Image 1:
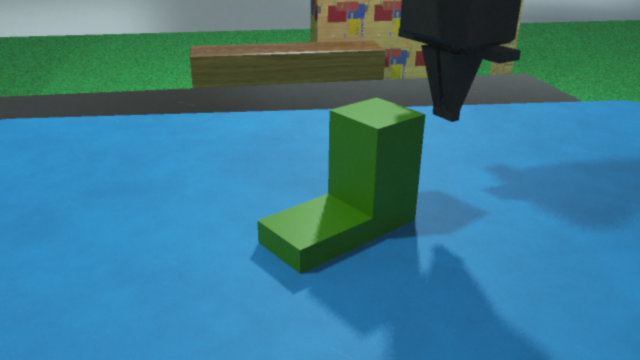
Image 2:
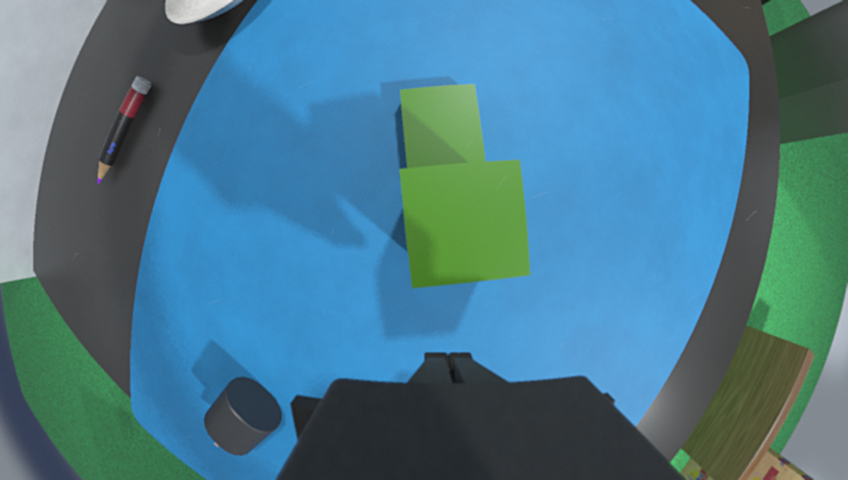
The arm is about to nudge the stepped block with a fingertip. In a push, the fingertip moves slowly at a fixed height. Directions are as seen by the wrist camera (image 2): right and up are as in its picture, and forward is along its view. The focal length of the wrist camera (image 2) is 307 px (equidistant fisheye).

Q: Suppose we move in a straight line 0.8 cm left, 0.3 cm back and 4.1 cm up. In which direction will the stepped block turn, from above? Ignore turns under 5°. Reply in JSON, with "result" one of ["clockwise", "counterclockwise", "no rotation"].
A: {"result": "clockwise"}
